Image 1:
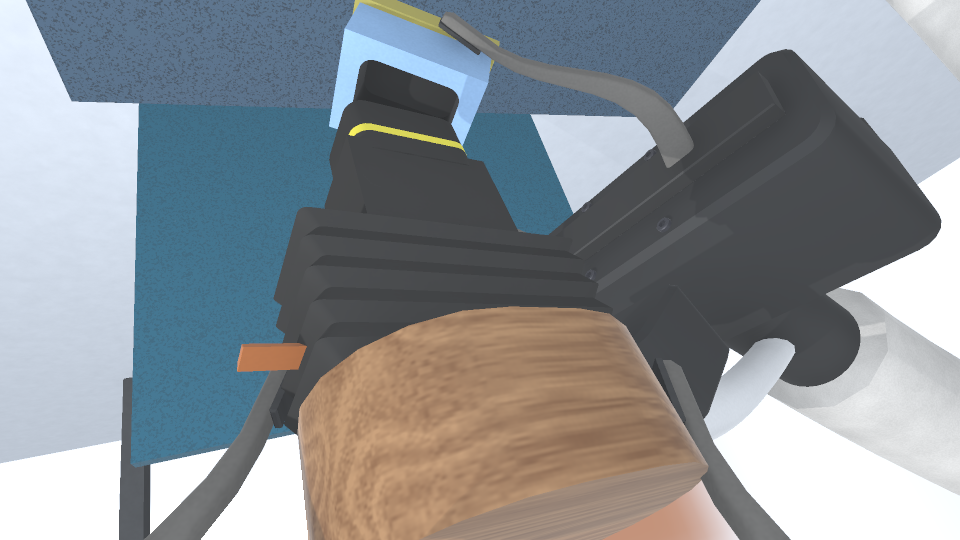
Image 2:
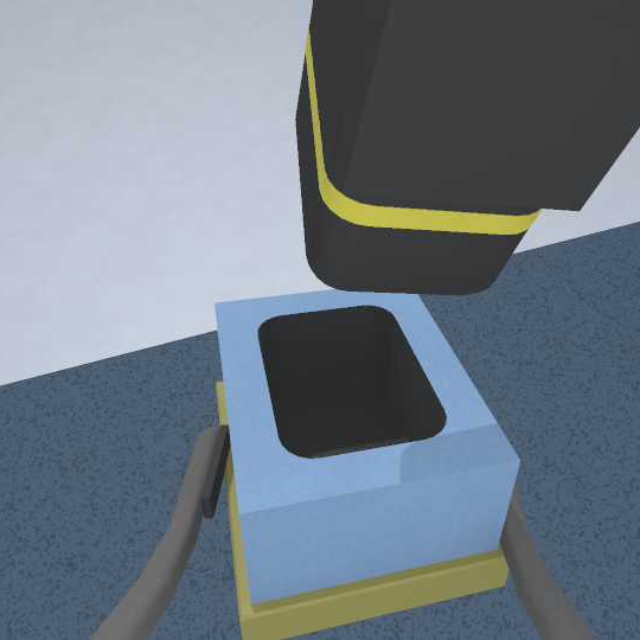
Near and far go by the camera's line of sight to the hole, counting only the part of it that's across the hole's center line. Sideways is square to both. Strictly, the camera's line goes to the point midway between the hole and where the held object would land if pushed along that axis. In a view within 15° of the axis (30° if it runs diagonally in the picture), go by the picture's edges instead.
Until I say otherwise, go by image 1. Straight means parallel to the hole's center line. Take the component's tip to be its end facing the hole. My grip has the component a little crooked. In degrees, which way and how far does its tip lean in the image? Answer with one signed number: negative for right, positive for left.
22°

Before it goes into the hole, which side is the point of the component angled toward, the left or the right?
It's angled toward the left.

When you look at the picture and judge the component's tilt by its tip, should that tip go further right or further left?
The tip should go further right.

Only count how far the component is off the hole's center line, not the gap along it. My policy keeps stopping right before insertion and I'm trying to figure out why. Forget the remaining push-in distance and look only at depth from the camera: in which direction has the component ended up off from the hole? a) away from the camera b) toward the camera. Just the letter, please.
b

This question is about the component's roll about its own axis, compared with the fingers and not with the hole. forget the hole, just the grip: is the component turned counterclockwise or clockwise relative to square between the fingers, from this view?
clockwise

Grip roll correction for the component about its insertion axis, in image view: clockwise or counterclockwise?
counterclockwise

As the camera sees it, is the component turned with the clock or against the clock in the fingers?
with

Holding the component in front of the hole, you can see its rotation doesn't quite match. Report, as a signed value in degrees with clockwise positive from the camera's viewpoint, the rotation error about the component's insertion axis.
+6 degrees

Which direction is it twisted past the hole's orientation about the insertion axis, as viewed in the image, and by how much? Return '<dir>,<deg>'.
clockwise,6

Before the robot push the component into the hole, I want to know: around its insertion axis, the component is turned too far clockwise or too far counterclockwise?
Too far clockwise
